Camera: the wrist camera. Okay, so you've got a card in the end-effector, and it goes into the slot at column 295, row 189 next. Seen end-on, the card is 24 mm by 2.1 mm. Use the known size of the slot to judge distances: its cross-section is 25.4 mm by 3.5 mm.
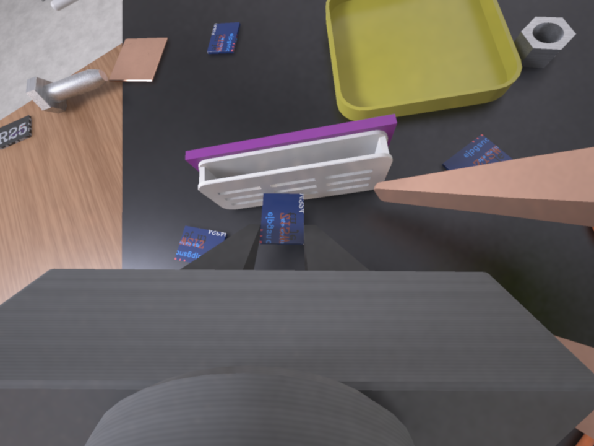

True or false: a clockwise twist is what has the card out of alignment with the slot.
True
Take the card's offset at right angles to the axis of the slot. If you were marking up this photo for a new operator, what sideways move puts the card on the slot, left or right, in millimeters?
Right, 7.1 mm
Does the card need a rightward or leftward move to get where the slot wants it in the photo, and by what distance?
Rightward, 7.1 mm
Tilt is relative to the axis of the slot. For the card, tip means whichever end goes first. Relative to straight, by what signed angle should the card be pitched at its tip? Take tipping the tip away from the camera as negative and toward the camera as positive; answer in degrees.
+10.0°
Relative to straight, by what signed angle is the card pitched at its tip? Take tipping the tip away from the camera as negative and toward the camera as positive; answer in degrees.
-10.0°
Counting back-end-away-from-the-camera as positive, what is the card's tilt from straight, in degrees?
-10.0 degrees
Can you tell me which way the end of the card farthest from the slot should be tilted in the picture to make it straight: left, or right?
Right
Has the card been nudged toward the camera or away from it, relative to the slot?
Away from it
